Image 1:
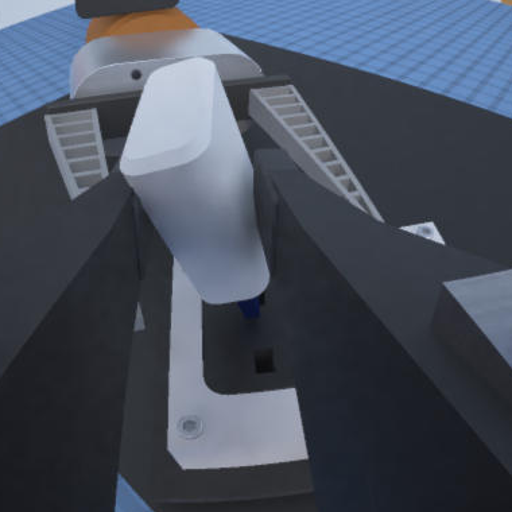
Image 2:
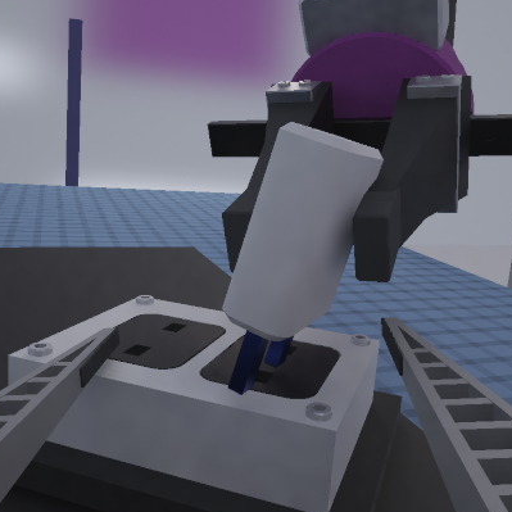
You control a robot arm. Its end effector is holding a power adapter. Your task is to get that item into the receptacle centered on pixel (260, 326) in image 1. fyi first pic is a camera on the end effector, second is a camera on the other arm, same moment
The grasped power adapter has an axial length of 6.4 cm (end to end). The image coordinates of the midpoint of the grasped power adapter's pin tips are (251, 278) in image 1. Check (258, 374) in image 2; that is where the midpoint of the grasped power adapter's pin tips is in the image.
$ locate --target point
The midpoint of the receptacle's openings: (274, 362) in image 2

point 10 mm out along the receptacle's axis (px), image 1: (259, 306)

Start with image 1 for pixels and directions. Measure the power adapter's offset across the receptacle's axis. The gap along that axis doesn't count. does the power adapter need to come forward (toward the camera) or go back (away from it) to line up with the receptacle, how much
forward, 15.8 mm

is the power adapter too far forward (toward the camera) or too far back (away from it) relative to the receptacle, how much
too far back, 15.8 mm
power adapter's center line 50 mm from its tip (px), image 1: (191, 150)
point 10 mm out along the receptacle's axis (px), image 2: (277, 328)

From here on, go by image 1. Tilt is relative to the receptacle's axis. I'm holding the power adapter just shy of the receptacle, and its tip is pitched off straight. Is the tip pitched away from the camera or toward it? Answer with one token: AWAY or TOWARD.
AWAY
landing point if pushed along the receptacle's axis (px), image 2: (257, 384)
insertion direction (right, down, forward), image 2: [-0.09, 0.98, 0.17]

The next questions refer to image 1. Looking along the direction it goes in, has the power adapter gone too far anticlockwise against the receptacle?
No

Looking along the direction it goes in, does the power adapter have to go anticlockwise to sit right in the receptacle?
Yes
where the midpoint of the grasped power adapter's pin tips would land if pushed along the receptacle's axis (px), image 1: (252, 283)

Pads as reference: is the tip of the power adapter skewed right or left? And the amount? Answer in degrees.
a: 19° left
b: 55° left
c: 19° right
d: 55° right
c
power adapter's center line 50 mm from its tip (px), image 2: (320, 191)

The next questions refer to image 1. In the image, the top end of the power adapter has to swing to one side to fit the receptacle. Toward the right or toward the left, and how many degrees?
Toward the right, 13°

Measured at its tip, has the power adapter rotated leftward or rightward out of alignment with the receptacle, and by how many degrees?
Rightward, 13°

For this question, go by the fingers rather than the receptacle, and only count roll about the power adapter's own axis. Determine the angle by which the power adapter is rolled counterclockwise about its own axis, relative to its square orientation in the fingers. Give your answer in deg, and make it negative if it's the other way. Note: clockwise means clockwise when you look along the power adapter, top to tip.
-3
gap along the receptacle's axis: 2.5 mm

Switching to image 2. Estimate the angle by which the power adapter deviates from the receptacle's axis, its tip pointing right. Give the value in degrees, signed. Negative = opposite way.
-13
